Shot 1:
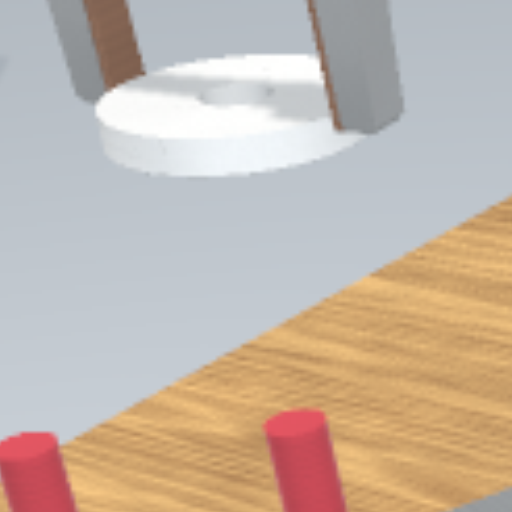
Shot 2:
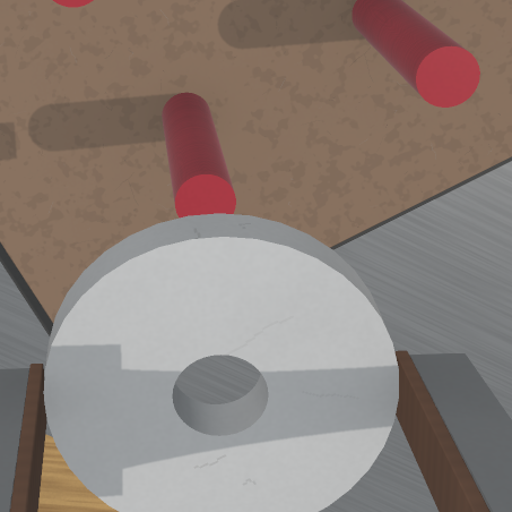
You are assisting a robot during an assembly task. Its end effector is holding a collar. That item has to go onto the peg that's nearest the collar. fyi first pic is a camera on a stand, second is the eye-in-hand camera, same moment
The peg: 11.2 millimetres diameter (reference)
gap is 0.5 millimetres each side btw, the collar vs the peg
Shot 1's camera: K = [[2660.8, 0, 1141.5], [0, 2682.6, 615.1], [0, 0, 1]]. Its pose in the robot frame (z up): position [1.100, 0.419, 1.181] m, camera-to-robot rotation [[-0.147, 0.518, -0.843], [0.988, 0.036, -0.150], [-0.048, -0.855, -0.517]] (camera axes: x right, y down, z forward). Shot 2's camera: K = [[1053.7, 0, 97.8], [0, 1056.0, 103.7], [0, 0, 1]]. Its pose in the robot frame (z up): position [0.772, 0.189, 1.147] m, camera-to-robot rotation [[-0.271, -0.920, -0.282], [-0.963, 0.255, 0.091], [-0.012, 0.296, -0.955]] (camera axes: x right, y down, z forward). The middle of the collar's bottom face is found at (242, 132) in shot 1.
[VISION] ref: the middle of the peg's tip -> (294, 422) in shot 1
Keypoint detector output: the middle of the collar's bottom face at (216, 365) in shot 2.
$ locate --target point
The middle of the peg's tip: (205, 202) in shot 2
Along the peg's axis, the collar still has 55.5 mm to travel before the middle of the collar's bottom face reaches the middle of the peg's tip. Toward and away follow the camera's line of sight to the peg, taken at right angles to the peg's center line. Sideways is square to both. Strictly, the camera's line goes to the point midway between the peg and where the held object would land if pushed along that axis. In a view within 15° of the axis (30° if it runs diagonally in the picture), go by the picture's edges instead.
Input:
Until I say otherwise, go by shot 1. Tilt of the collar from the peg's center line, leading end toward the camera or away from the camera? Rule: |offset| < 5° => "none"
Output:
none

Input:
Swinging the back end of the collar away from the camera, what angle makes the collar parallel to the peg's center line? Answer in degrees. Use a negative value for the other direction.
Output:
-1

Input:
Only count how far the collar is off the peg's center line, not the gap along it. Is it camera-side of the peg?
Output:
Yes.

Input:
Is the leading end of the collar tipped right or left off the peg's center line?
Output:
left

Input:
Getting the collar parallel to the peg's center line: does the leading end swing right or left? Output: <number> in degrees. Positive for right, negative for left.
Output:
3

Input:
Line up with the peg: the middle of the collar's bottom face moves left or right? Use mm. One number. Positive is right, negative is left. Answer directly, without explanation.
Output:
-3

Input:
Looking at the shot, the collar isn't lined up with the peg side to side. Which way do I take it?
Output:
Left
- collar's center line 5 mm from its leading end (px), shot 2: (219, 388)
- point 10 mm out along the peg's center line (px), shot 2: (210, 225)
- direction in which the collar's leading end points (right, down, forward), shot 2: [0.03, -0.34, 0.94]
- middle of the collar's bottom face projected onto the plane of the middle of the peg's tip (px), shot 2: (187, 204)
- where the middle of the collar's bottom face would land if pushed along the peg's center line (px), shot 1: (310, 424)

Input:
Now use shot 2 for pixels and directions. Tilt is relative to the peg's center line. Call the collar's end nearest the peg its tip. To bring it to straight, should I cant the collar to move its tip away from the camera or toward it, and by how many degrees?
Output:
Tip away from the camera, 2°
